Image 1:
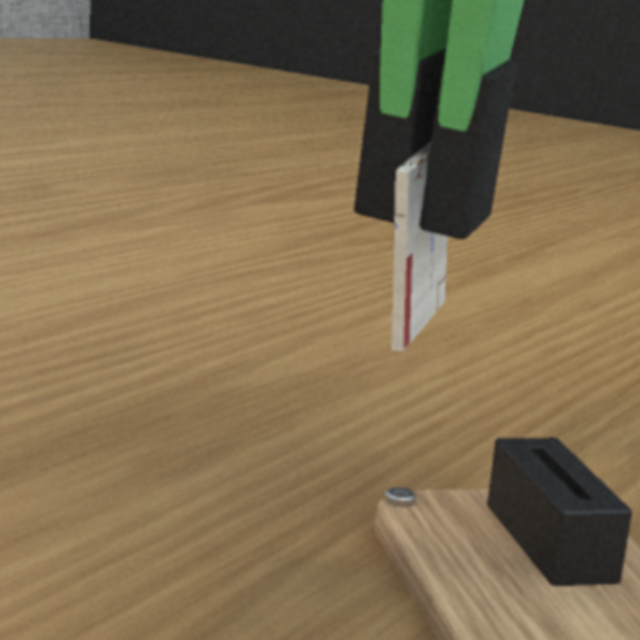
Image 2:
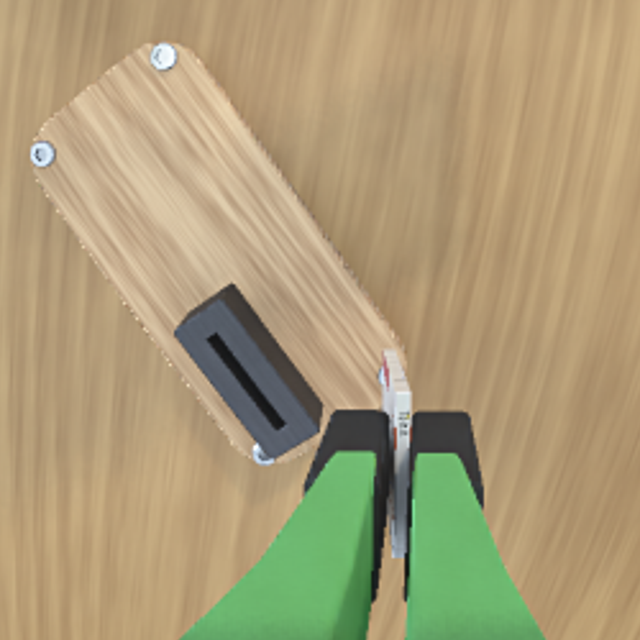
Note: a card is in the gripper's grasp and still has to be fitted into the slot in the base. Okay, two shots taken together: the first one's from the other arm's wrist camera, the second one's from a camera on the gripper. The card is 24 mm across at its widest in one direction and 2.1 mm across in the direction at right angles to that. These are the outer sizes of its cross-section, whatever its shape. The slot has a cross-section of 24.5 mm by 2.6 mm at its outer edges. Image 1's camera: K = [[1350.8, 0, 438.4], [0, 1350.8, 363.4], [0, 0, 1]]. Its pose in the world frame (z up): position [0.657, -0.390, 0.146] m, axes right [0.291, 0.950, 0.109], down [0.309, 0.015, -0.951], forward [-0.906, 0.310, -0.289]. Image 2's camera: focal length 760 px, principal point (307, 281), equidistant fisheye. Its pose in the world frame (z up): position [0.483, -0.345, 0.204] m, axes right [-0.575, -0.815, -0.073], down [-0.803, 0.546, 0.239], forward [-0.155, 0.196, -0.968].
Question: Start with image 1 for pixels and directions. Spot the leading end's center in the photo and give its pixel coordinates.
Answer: (419, 325)
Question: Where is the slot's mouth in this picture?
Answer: (560, 471)
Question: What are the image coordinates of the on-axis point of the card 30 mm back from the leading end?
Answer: (424, 162)
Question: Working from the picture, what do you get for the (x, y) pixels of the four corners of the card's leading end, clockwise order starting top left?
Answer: (433, 300), (444, 302), (403, 352), (391, 350)
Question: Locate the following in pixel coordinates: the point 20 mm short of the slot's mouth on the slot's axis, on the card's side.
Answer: (575, 365)
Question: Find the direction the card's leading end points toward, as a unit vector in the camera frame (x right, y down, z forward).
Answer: [-0.04, 0.91, 0.42]
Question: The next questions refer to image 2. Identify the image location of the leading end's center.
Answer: (388, 417)
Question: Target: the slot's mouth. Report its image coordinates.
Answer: (246, 383)
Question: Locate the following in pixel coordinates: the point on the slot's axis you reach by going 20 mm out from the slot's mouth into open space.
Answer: (230, 423)
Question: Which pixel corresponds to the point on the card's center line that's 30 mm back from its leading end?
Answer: (401, 473)
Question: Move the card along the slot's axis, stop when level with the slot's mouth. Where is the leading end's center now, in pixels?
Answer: (385, 371)
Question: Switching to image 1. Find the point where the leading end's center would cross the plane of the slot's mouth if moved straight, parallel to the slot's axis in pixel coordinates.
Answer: (406, 444)
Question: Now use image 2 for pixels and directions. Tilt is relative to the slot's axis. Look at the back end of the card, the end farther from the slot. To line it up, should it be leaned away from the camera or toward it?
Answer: Away
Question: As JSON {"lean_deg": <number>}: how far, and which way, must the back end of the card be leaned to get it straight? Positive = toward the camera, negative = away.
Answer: {"lean_deg": -9}
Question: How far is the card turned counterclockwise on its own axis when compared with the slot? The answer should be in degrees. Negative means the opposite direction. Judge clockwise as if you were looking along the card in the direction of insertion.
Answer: -34
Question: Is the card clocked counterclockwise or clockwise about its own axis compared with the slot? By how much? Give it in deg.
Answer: clockwise, 34°
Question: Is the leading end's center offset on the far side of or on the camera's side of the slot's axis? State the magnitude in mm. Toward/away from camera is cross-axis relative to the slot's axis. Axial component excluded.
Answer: camera's side, 7.8 mm
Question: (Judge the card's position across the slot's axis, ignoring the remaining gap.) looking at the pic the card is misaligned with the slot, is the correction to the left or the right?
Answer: to the left
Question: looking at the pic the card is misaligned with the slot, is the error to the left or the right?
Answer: to the right
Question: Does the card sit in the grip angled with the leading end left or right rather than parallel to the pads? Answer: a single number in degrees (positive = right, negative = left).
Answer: -6
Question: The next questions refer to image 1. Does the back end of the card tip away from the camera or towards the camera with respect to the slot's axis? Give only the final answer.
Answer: towards
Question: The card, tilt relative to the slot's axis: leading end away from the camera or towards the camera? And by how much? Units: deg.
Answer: away, 8°
